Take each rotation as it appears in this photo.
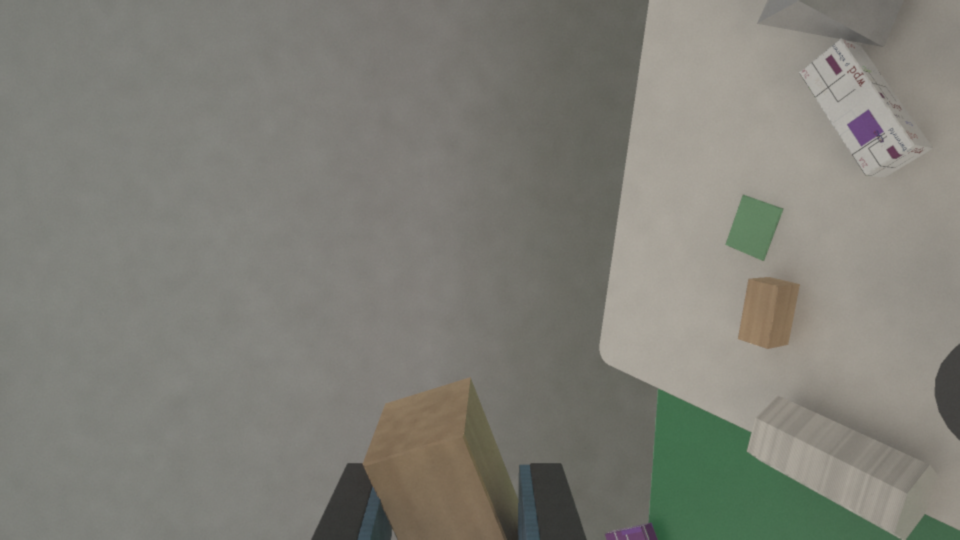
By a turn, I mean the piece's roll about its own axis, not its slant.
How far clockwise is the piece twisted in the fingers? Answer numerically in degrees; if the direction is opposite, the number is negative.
-20
